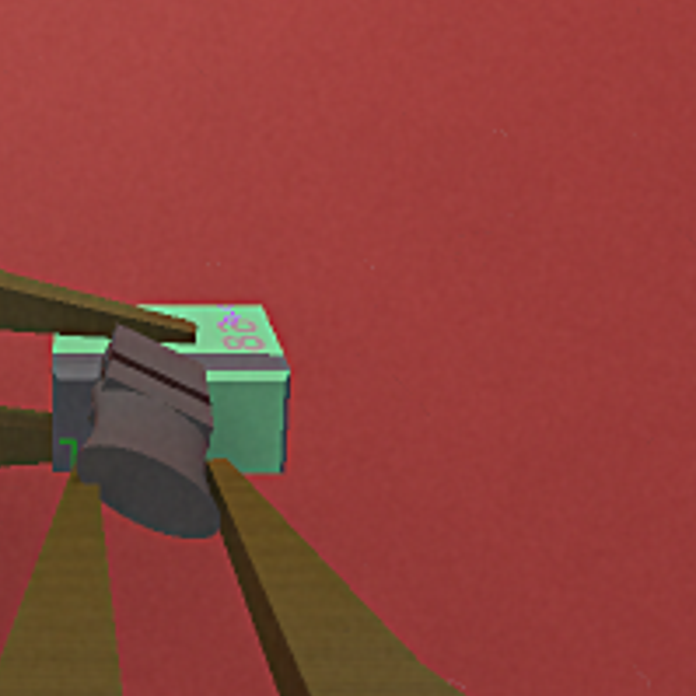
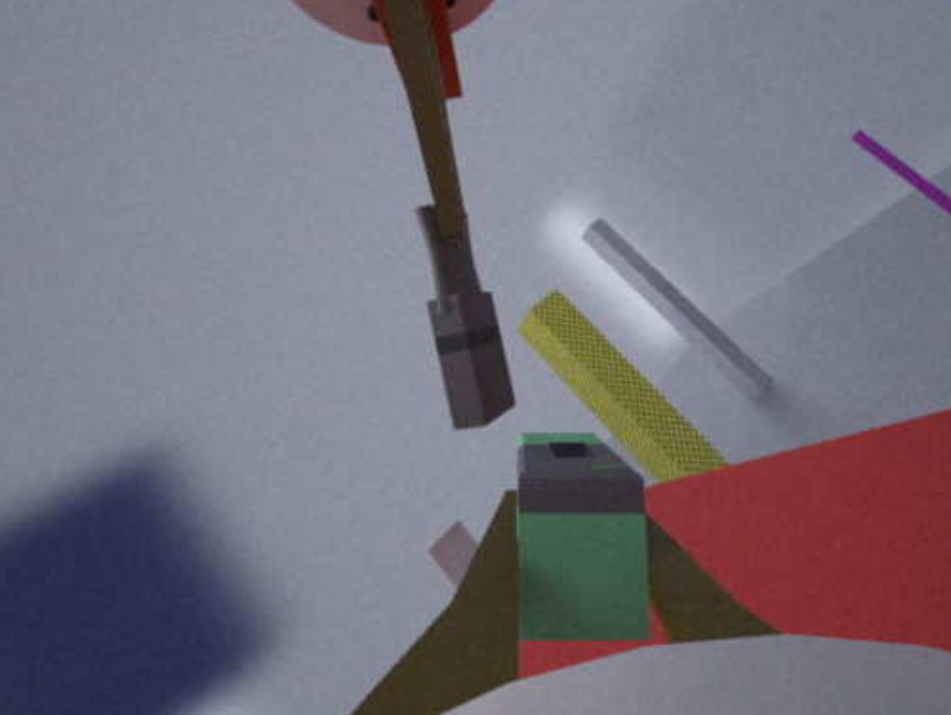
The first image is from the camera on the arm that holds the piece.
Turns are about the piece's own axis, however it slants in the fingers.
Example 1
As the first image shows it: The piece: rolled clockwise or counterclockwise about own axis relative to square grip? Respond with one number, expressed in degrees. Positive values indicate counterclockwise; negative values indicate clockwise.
-24.5

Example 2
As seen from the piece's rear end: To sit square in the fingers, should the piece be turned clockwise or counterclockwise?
Counterclockwise

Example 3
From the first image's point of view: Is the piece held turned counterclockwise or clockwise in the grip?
Clockwise

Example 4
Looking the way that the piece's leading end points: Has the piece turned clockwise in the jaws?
Yes
